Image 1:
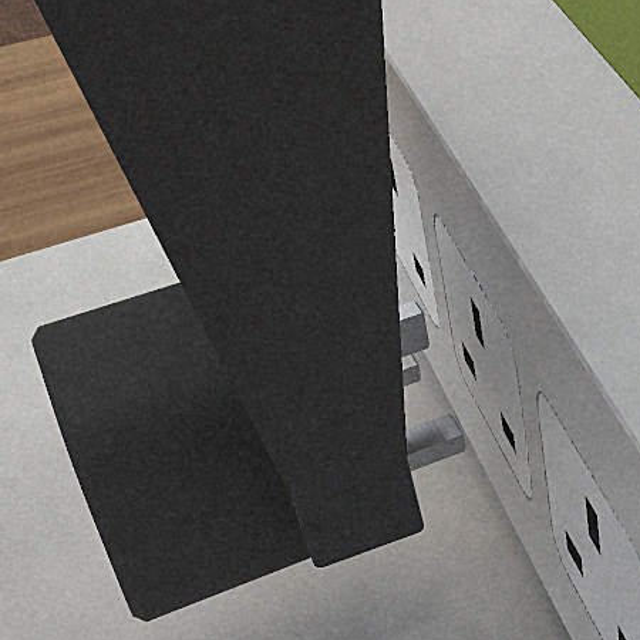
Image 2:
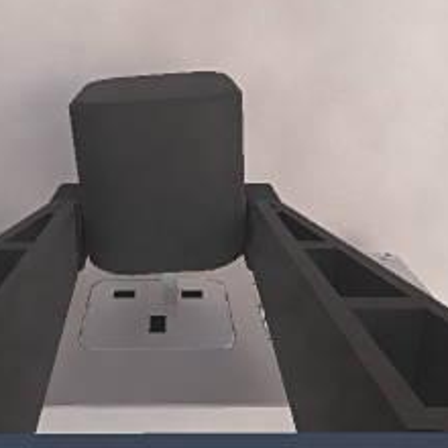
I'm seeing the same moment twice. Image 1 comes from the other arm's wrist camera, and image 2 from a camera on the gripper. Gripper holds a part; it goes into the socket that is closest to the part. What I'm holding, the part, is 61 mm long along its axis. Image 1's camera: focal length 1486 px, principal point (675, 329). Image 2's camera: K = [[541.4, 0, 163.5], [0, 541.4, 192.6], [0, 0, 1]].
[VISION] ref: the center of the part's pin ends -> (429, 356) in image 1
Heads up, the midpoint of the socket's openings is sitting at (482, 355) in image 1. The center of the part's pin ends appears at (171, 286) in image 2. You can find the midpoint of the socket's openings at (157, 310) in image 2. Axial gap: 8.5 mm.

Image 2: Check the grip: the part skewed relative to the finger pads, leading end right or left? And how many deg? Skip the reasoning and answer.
Right, 4 degrees
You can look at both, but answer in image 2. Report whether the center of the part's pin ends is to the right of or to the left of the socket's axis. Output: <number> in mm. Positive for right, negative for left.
+4.2
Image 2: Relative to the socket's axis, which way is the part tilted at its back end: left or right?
Left
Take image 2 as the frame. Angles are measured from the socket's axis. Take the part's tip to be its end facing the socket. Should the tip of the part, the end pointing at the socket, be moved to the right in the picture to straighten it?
No
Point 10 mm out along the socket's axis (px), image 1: (428, 372)
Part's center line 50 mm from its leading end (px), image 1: (149, 454)
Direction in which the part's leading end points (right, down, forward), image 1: [0.88, -0.32, 0.35]
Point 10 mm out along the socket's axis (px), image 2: (157, 282)
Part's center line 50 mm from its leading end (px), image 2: (158, 125)
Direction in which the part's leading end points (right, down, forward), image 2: [0.07, 0.93, 0.35]
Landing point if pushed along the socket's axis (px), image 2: (171, 310)
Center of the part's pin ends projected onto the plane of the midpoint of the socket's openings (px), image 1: (474, 342)
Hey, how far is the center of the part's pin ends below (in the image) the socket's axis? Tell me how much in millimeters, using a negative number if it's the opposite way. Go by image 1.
-2.7
